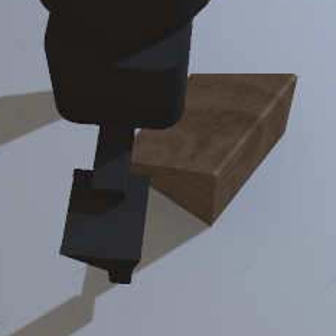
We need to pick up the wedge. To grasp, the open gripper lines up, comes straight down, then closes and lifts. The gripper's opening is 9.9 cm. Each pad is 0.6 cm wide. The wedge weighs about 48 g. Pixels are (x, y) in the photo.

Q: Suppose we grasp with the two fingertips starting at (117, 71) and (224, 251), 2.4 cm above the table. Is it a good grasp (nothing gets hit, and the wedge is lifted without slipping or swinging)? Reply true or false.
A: false
